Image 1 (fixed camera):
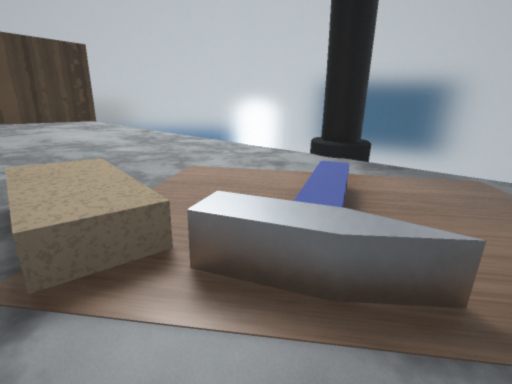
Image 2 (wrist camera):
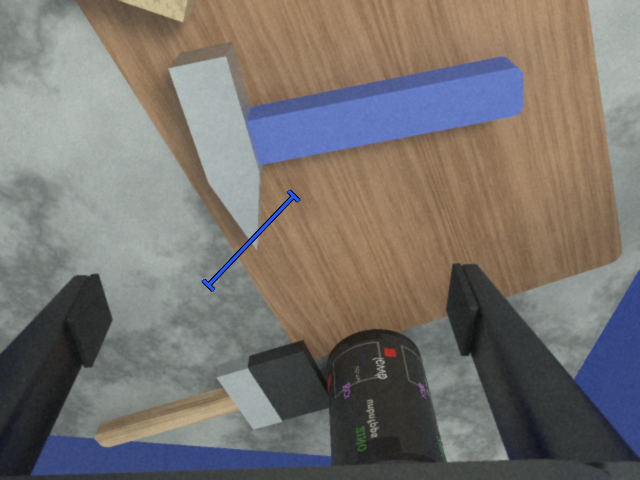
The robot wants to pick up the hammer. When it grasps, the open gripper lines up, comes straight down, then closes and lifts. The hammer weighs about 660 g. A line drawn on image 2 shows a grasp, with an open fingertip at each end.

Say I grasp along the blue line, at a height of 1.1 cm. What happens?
A finger catches its edge, and pushes it aside.

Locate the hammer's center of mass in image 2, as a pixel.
[239, 134]
